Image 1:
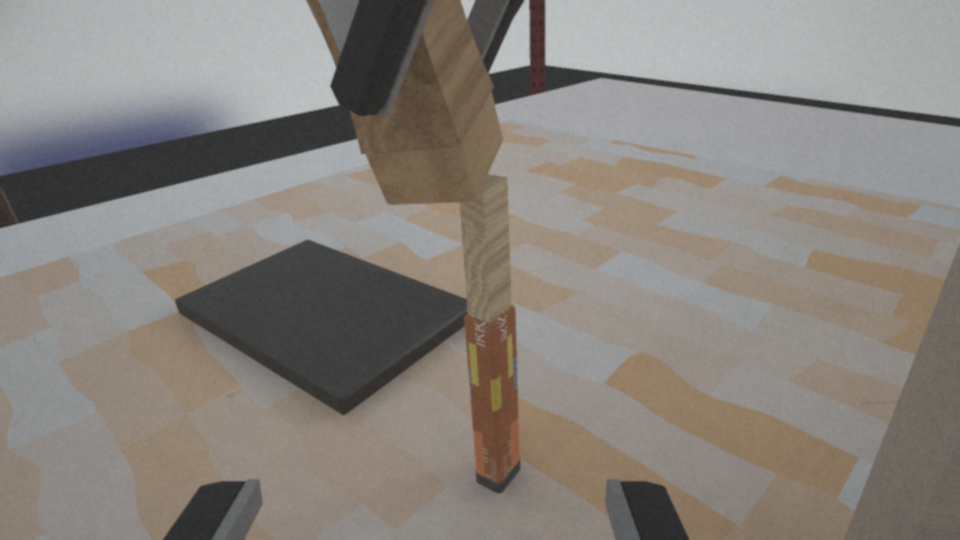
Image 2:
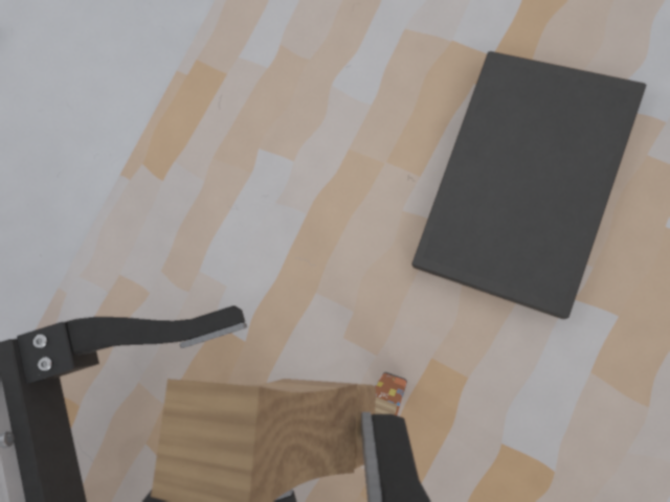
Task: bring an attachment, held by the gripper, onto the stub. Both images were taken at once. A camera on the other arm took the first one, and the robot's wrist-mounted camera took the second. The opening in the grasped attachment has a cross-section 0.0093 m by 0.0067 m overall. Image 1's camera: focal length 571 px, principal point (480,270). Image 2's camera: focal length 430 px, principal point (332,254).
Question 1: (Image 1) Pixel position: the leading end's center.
(447,170)

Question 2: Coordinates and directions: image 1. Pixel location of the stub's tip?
(483,182)

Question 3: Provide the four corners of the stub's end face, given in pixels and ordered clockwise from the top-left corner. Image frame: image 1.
(457,186), (483,173), (508,177), (483,192)

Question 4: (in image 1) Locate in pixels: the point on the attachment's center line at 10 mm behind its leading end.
(430,121)

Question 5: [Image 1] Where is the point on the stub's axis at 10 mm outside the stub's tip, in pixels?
(480,130)

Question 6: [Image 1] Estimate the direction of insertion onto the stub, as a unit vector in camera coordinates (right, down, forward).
[0.05, 0.88, 0.48]

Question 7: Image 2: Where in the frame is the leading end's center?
(337,418)

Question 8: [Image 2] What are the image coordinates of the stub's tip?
(370,434)

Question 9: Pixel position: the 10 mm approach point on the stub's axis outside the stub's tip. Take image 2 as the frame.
(364,445)

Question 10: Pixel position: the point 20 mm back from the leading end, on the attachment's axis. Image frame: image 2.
(293,426)

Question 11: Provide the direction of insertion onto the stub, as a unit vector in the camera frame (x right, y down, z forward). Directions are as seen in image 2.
[0.21, 0.14, 0.97]

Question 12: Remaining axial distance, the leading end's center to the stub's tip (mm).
4.6 mm

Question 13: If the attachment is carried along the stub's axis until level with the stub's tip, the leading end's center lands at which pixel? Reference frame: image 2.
(341,414)

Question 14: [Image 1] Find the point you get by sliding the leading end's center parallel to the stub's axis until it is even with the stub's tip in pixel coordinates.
(449,194)

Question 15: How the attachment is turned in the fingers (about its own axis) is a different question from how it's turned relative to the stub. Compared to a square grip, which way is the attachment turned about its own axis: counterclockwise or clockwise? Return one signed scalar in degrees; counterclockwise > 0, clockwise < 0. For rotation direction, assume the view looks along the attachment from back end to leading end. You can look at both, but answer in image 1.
-3

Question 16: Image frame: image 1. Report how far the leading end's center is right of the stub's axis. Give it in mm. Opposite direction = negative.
-6.6

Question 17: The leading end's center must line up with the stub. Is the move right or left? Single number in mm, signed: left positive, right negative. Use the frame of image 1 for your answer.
-6.6

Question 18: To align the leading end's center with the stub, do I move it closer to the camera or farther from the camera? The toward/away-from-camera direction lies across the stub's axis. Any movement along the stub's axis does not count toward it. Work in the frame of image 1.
farther

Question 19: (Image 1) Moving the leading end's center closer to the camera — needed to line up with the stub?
no

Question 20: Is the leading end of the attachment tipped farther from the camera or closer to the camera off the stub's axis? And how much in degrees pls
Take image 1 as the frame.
12 deg farther

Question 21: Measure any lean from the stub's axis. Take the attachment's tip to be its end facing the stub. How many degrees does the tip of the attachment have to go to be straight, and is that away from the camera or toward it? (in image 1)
12°, toward the camera

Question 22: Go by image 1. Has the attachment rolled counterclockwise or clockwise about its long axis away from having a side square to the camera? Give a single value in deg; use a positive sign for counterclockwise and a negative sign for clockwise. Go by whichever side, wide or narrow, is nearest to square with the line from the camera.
-28

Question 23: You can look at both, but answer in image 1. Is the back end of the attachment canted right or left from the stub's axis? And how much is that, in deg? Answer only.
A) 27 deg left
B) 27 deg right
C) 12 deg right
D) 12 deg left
D

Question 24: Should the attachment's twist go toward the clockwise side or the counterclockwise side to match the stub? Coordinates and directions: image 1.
clockwise
